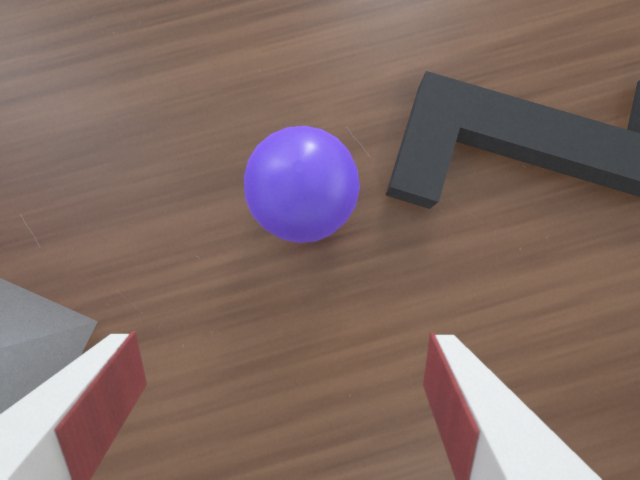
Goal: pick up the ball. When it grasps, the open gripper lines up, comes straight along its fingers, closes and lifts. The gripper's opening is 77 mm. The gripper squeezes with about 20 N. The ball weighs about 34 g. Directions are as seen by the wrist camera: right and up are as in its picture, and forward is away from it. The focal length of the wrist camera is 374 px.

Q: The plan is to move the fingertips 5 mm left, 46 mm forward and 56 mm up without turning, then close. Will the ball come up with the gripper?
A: Yes

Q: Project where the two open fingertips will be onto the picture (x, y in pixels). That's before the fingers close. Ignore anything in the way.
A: (184, 179) and (379, 179)

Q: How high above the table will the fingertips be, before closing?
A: 33 mm

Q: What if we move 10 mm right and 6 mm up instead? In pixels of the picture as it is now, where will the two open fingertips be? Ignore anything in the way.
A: (177, 337) and (461, 338)

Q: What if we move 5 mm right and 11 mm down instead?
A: (162, 397) and (446, 399)
